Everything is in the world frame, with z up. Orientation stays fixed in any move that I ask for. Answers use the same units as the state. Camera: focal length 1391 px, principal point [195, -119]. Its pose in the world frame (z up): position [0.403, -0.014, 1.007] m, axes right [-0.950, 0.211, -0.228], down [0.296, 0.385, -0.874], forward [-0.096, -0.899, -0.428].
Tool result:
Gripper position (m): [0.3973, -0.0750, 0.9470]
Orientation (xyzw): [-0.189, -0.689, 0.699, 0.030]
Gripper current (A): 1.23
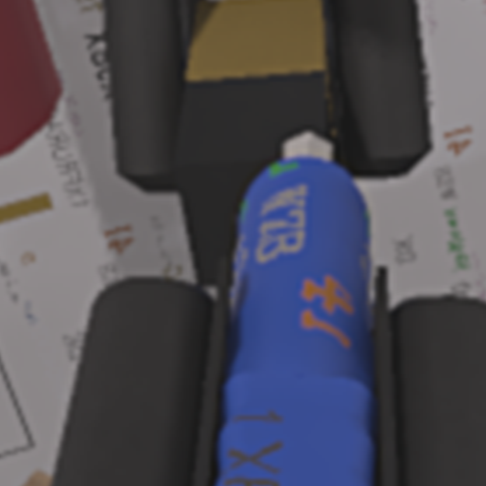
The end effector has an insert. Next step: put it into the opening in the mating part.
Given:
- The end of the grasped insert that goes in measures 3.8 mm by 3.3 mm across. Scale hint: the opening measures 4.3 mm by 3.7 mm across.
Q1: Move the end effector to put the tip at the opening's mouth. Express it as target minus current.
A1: [0.0046, -0.0017, -0.0059]
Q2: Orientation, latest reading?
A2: [-0.189, -0.689, 0.699, 0.030]
